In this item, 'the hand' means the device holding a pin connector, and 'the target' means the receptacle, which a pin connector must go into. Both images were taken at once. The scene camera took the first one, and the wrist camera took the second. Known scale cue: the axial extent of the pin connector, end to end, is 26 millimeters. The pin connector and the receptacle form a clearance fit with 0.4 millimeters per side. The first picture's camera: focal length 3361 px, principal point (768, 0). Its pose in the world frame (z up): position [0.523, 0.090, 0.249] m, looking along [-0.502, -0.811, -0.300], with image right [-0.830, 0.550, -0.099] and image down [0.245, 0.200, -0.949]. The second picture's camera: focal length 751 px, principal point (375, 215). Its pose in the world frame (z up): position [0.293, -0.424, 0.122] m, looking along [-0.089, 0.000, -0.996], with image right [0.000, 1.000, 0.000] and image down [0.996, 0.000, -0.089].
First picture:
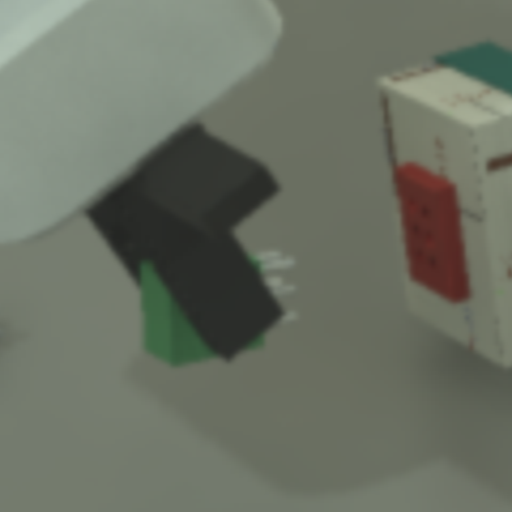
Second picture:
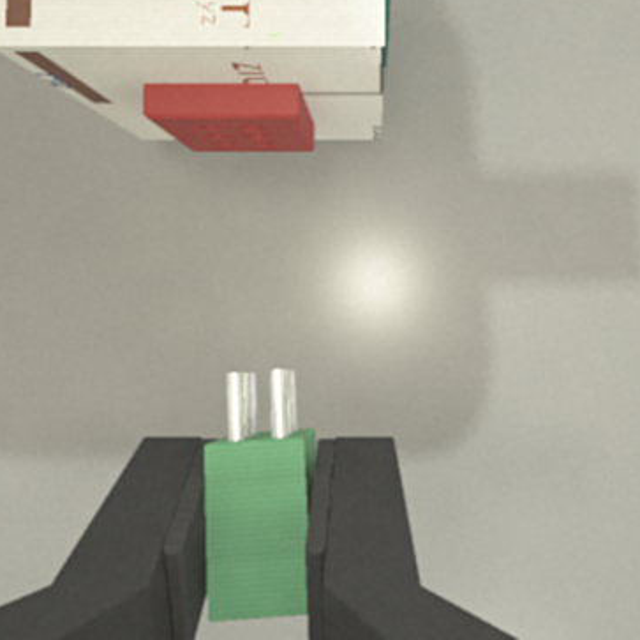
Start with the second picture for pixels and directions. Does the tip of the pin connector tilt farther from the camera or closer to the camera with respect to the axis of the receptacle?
farther

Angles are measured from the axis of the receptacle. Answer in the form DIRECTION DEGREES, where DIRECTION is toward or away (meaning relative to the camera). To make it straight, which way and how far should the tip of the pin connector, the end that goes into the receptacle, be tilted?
toward 8

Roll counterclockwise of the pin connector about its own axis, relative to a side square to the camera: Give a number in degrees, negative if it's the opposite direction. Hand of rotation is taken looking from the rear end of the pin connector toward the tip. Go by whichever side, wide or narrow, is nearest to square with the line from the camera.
9

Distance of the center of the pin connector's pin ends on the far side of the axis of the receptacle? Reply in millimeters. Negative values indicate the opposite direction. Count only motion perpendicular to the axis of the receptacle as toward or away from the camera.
-0.6

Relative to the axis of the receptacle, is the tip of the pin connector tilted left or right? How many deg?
left, 3 degrees

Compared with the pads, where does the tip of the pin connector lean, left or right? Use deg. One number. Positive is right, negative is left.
-4

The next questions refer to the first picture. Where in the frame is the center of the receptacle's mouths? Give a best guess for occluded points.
(422, 235)

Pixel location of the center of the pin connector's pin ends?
(286, 286)

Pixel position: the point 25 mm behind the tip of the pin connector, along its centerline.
(160, 314)

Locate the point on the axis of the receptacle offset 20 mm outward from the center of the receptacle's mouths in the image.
(325, 266)

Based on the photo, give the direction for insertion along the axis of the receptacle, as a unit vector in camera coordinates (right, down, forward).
[0.83, -0.25, 0.50]

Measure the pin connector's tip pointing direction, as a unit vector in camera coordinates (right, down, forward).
[0.79, -0.14, 0.59]

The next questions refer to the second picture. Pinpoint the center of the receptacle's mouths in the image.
(238, 137)

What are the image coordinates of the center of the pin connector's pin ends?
(262, 371)

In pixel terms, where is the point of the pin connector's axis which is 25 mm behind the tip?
(270, 587)

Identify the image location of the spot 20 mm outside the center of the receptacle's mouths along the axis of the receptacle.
(235, 293)

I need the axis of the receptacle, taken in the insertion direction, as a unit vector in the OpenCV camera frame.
[0.00, -1.00, 0.09]

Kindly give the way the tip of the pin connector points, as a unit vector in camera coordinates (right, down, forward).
[-0.07, -0.98, 0.21]

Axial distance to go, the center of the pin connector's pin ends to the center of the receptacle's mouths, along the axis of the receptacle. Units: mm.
29.7 mm

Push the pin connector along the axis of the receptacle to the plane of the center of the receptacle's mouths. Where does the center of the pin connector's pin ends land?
(265, 137)

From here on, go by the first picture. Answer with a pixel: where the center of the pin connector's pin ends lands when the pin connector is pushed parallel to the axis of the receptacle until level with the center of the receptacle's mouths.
(431, 240)
